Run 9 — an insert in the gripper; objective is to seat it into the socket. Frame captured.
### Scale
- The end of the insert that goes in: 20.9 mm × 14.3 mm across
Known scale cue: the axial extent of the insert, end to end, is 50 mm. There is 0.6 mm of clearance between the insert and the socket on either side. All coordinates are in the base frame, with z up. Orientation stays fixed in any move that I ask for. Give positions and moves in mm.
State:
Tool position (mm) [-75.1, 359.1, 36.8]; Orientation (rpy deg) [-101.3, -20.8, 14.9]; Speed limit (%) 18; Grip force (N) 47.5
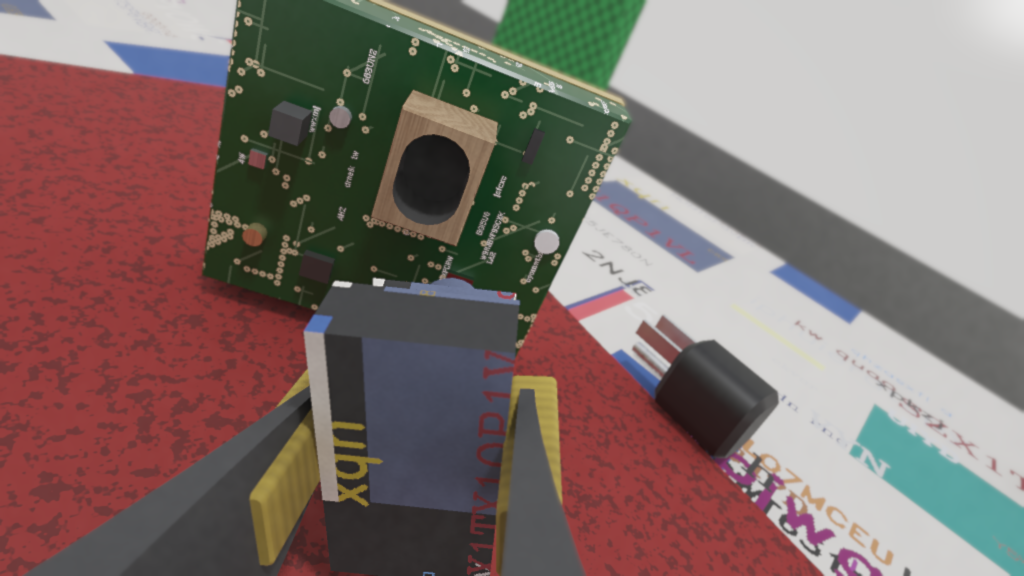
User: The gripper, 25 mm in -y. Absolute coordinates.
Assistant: [-75.1, 334.1, 36.8]
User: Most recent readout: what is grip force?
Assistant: 47.5 N
